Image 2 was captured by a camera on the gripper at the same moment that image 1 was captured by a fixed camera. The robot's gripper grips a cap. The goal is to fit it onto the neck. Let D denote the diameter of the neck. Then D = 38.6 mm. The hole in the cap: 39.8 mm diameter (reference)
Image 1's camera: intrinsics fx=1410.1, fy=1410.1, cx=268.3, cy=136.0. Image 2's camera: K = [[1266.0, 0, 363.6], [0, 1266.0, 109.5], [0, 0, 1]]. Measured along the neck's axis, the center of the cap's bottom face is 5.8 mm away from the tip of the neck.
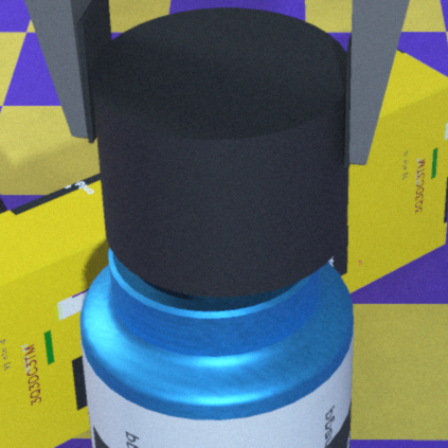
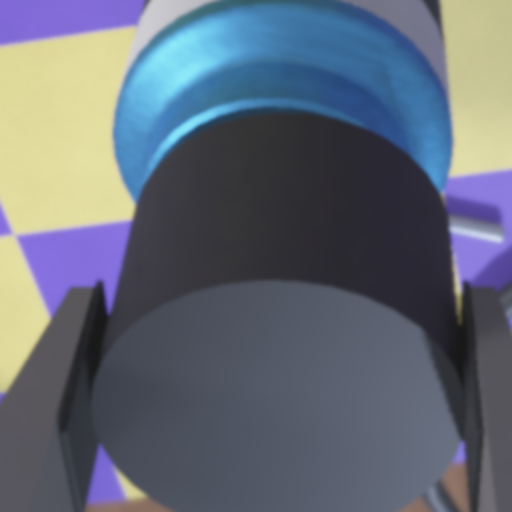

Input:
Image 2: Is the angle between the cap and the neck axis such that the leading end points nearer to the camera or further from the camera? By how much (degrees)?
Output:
0.0°

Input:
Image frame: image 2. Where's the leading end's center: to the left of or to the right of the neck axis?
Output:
right
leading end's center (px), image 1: (226, 220)
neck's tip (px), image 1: (214, 245)
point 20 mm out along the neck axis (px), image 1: (211, 154)
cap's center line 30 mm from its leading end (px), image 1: (222, 76)
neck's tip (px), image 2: (277, 214)
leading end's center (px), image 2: (292, 241)
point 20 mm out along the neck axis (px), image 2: (268, 315)
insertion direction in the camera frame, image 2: [0.00, -0.57, 0.82]
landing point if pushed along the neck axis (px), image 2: (294, 214)
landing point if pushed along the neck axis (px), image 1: (227, 246)
